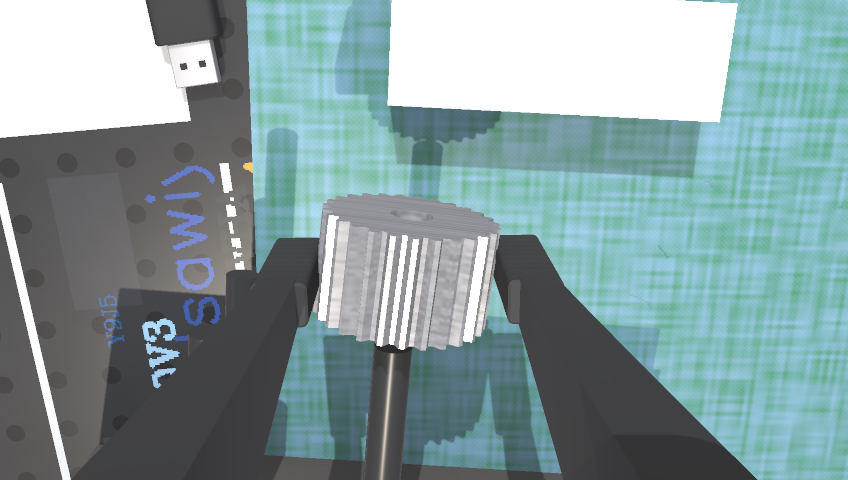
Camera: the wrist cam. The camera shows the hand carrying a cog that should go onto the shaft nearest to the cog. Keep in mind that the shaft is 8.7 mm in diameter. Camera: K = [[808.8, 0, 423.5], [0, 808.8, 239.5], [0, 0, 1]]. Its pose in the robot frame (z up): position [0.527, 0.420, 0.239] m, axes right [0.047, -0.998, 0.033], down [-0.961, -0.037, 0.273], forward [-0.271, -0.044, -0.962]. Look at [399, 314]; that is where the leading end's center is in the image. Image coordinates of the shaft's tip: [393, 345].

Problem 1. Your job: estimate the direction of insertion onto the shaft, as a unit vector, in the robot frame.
[-1.00, 0.04, 0.00]
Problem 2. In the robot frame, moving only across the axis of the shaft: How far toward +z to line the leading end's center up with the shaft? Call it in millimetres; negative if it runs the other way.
-3.8
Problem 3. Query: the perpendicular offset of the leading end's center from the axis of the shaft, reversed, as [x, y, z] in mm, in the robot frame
[0.0, 0.5, -3.8]
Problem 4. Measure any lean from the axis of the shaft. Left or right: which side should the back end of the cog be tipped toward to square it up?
Left
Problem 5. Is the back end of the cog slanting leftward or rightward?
It slants rightward.
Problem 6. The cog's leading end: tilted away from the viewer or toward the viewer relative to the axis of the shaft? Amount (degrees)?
0°
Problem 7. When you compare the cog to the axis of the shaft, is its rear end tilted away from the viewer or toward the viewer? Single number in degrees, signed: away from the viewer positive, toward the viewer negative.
0
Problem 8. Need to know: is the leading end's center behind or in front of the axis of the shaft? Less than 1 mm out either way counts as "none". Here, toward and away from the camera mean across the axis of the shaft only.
In front
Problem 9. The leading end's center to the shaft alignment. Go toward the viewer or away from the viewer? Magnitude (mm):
3.8 mm away
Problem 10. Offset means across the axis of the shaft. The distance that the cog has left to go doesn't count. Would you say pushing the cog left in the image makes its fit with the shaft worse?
No
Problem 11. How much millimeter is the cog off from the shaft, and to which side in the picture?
0.6 mm to the right
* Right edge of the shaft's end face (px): [412, 347]
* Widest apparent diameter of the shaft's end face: 38 px
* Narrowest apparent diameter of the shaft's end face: 15 px
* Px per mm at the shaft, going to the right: 4.4
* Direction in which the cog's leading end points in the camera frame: [-0.13, 0.96, 0.26]
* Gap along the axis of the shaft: 9.1 mm
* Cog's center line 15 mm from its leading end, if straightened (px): [404, 249]
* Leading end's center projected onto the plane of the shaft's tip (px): [395, 352]
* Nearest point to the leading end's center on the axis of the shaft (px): [396, 308]
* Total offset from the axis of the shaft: 3.8 mm
